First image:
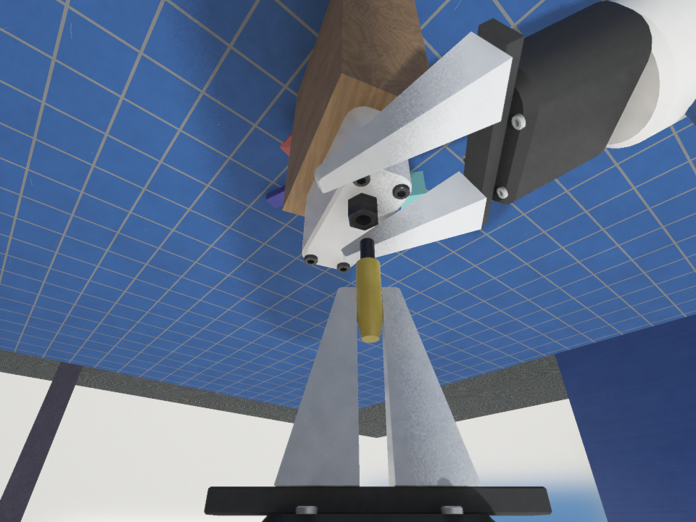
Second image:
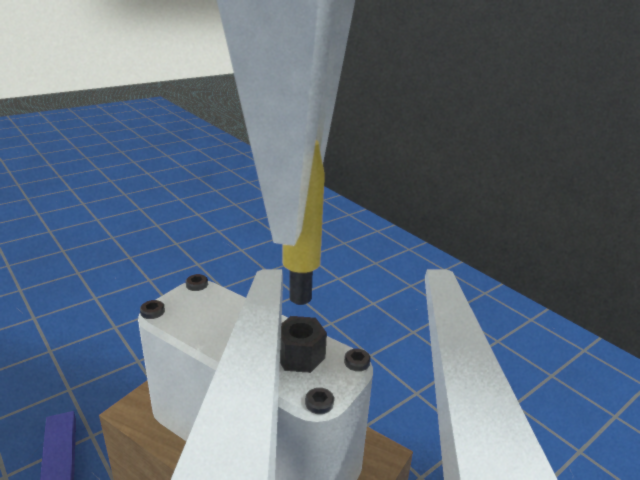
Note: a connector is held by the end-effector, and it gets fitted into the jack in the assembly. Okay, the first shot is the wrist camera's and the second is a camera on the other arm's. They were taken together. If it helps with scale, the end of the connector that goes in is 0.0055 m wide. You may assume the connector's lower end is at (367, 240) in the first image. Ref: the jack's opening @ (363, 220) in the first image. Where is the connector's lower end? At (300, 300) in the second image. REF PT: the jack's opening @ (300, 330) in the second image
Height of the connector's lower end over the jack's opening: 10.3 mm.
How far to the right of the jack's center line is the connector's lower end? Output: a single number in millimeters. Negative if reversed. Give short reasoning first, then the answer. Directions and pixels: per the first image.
Tip at (367, 240), jack at (363, 220)
Gap along the axis ≈ 10.3 mm
Pushed straight in, it lands at (366, 220)
Its miss has a component of 2.9 px to the right
Scale that way ≈ 2.51 px/mm
Offset = 2.9 / 2.51 = 1.2 mm
Answer: 1.2
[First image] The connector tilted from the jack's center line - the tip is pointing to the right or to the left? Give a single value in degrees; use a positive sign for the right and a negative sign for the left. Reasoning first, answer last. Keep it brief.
Tip at (367, 240)
30 mm back along its center line: (369, 310)
If it were straight, that would be at (369, 310)
The difference has a component of 0.0 px to the left
At about 2.94 px/mm, that's 0.0 / 2.94 = 0.0 mm
Its tail end leans asin(0.0 / 30) = 0° that way
Answer: 0
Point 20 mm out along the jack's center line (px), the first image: (364, 261)
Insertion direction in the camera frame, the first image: [0.00, -0.82, 0.57]
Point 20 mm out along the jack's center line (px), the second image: (302, 264)
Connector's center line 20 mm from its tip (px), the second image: (302, 228)
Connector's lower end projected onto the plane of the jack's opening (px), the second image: (299, 333)
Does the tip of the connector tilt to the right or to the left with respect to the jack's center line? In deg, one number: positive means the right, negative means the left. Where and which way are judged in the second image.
0
